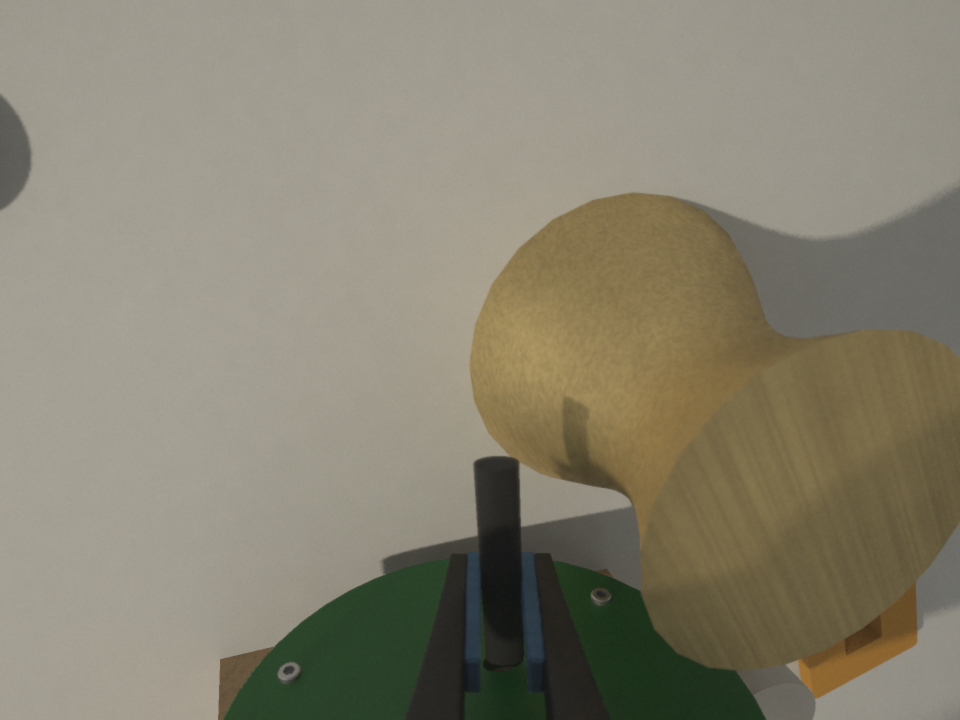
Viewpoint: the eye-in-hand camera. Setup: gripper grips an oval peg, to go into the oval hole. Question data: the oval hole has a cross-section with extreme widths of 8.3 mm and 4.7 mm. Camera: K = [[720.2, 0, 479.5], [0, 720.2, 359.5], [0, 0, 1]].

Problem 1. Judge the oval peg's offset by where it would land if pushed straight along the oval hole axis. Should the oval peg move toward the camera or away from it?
away
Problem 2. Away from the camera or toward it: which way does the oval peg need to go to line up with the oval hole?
away
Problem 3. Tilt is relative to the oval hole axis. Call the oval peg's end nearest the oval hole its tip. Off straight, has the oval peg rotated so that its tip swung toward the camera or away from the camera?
Away from the camera
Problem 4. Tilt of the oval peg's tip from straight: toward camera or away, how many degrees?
Away, 4°
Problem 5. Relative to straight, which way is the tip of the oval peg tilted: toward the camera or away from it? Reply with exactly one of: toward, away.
away
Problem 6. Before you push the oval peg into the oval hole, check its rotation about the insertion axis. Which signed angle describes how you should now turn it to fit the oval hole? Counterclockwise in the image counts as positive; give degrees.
+17°
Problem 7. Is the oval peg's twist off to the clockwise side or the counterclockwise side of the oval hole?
clockwise
